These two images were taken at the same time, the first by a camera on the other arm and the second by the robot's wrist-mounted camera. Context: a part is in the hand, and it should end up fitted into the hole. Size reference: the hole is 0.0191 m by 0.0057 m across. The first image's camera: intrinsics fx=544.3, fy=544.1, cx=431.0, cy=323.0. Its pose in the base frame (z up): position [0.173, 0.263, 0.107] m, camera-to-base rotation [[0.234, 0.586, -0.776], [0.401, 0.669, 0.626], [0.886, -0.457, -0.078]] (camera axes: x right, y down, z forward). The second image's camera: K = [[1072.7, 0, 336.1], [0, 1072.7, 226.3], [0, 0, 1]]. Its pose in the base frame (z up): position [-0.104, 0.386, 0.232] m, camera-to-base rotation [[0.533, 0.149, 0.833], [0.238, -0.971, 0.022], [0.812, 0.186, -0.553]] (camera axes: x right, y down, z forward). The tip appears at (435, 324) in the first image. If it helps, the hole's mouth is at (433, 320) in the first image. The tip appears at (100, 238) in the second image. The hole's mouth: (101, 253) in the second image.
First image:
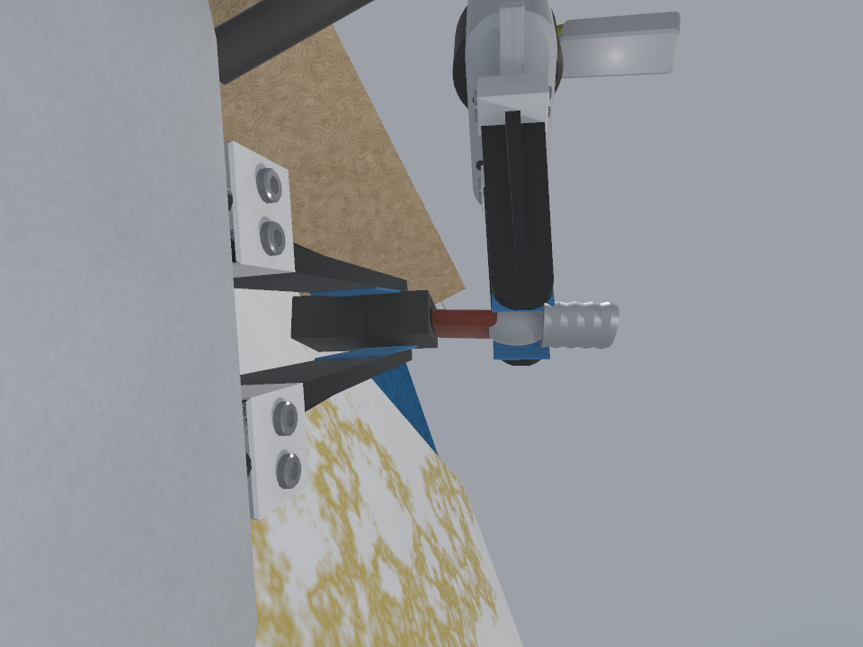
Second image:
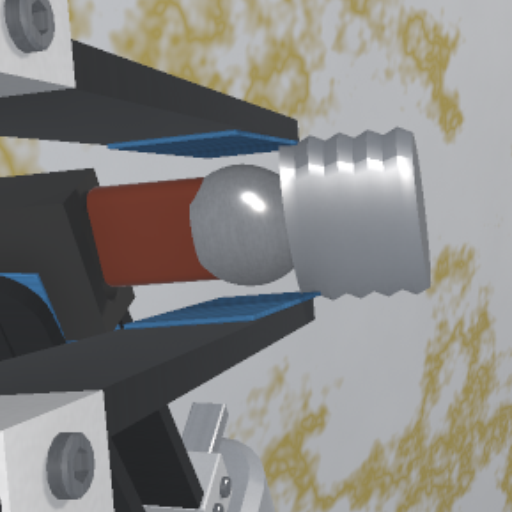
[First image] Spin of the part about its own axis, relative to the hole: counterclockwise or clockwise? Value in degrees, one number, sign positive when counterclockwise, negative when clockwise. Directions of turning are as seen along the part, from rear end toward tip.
-6
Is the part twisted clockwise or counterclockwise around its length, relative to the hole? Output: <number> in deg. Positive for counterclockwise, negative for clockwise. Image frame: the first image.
-6
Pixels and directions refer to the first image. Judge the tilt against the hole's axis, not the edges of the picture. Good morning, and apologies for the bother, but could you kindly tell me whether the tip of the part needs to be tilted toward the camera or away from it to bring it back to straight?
Toward
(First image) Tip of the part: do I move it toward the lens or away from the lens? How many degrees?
Toward the lens, 3°
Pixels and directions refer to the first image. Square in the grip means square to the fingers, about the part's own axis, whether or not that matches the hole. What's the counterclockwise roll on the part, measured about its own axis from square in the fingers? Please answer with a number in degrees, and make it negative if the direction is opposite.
21
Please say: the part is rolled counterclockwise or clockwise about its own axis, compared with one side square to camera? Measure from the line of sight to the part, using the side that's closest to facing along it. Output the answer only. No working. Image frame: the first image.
clockwise
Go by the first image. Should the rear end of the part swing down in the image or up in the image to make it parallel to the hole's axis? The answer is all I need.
up
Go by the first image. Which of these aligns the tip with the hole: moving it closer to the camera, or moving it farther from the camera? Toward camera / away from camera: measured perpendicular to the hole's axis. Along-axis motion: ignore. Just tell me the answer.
closer
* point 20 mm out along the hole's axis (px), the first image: (493, 318)
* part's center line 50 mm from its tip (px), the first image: (589, 326)
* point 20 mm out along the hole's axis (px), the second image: (206, 244)
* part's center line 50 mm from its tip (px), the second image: (380, 214)
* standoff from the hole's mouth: 0.001 m
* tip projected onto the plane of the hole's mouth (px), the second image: (98, 238)
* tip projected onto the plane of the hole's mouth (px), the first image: (434, 324)
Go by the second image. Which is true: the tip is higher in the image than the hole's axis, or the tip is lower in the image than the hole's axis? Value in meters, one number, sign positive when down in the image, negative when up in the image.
-0.003
